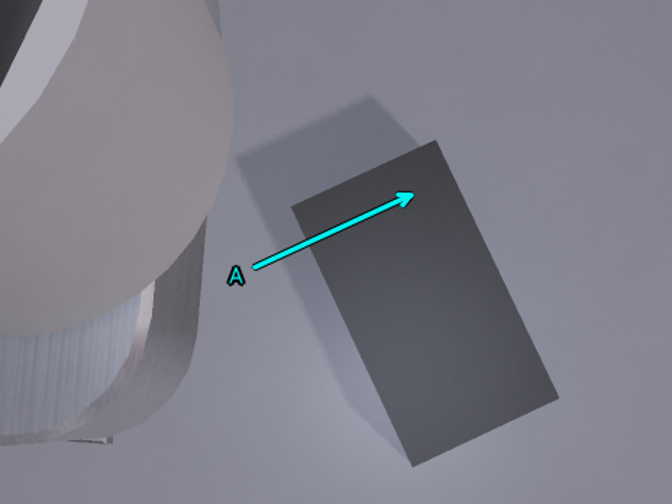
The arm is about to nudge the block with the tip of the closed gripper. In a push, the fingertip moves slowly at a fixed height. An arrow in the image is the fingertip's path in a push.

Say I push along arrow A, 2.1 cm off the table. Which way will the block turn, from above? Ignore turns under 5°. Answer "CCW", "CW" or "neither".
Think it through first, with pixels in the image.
The push goes from (254, 267) to (410, 195).
In the image, it goes mostly right.
The center of mass is at (423, 305).
The push's line passes above the center of mass.
Pushing right, above the center of mass, turns it clockwise.
Answer: CW
